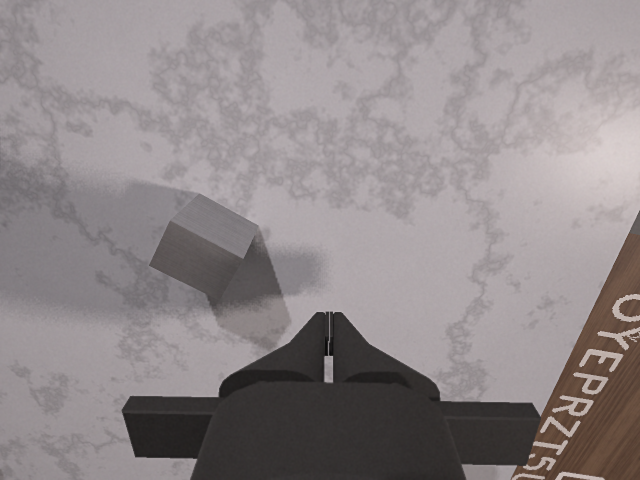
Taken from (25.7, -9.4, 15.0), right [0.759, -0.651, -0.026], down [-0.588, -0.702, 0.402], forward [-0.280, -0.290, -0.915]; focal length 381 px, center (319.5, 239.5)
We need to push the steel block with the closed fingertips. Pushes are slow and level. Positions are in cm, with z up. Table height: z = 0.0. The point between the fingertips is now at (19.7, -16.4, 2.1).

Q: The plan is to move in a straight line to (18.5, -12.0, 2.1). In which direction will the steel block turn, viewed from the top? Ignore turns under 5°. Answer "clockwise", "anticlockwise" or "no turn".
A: no turn
